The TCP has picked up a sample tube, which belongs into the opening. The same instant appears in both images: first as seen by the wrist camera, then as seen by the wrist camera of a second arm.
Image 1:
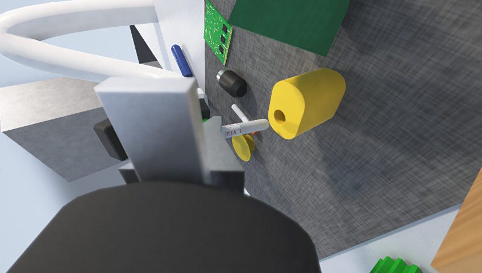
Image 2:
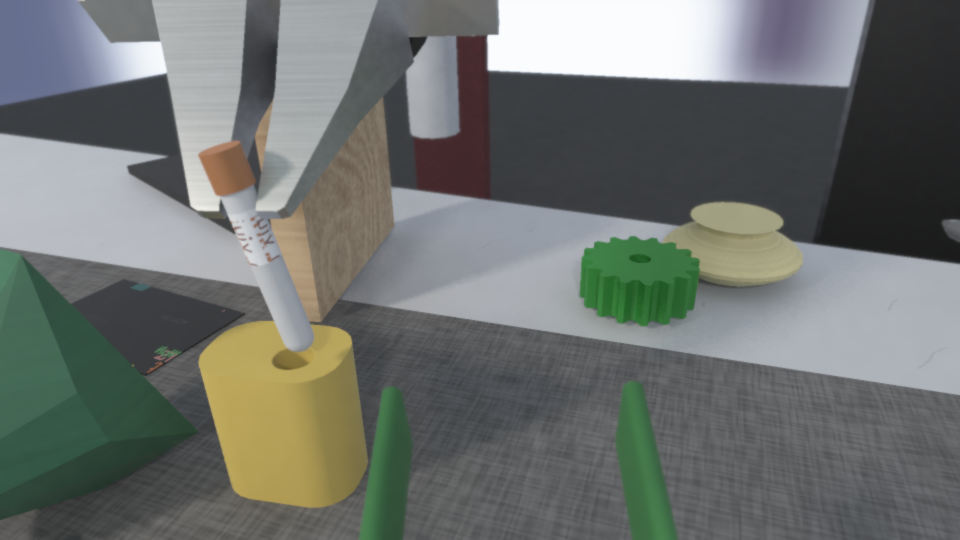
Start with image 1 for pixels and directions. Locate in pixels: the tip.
(267, 123)
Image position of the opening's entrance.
(279, 117)
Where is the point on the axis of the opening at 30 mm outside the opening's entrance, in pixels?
(247, 131)
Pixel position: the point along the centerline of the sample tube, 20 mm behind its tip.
(247, 127)
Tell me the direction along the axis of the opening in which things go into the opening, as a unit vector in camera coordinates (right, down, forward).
[0.81, -0.36, 0.47]
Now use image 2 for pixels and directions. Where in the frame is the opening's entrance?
(293, 357)
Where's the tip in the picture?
(303, 348)
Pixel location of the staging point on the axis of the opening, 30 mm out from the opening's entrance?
(275, 262)
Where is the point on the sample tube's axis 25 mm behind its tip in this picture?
(269, 269)
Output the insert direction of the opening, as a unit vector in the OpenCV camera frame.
[0.03, 0.89, 0.45]
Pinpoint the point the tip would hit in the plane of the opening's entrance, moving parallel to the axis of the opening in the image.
(306, 368)
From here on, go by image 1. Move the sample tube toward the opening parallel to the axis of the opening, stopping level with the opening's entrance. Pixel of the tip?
(274, 120)
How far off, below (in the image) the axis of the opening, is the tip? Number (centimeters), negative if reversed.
0.07
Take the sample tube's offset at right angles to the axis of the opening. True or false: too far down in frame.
True
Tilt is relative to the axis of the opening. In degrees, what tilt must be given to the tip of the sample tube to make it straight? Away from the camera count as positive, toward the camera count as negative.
-6°
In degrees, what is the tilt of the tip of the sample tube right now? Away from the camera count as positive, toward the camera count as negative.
+6°
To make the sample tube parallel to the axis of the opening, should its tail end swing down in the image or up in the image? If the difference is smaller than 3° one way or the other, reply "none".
down
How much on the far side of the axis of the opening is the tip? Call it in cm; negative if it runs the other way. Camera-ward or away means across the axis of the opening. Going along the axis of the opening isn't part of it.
0.76
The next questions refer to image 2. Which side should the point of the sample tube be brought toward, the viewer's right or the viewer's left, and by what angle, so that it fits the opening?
The viewer's left, 11°
